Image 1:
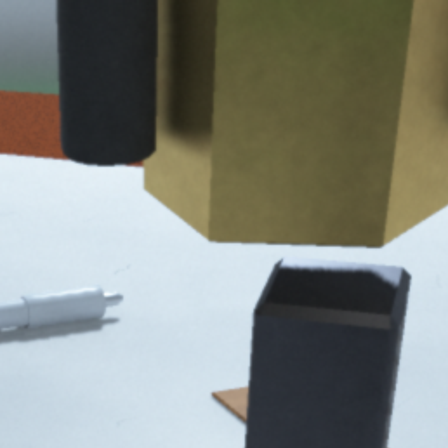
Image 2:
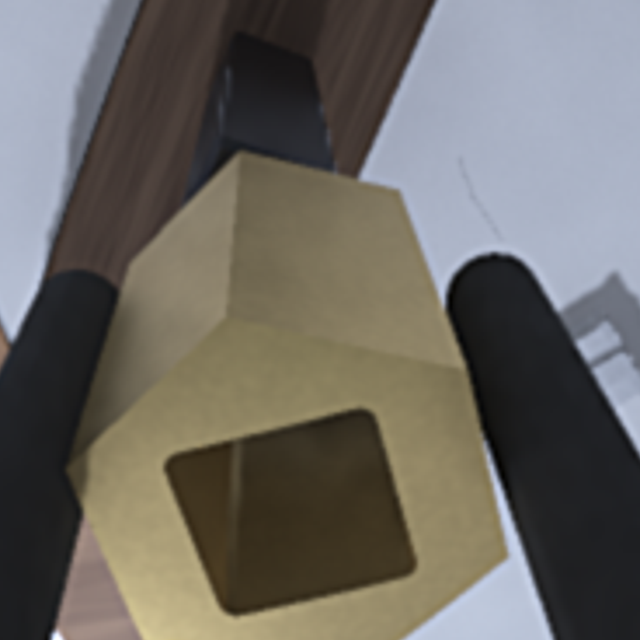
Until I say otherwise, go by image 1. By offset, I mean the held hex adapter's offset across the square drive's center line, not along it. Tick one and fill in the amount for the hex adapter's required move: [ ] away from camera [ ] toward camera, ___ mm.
Toward camera, 4.1 mm
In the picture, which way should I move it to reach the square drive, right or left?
right
